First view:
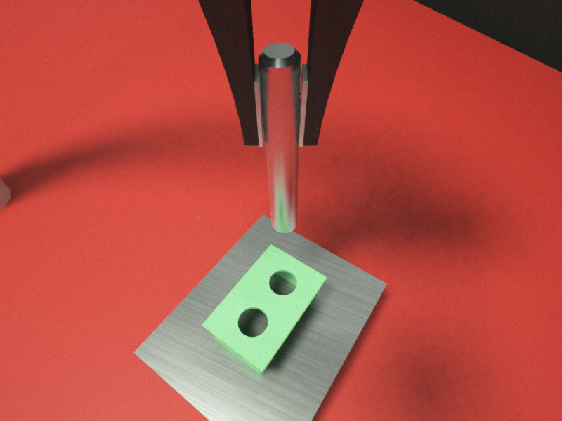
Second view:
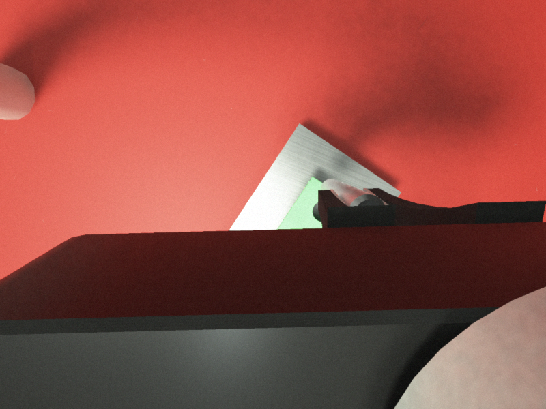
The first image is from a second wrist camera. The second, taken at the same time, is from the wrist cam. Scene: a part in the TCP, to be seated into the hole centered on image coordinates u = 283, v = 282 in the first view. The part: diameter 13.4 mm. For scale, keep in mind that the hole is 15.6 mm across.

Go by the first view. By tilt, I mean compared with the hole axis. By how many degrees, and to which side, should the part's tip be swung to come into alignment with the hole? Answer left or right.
2 degrees, left
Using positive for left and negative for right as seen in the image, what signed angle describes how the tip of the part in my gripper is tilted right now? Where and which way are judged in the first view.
-2°
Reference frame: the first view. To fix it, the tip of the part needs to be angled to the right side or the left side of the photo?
It needs to be angled to the left side.
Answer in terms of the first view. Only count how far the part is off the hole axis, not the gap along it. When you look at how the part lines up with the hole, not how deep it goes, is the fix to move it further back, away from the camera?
No
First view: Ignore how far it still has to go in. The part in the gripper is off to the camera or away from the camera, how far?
Away from the camera, 18 mm.
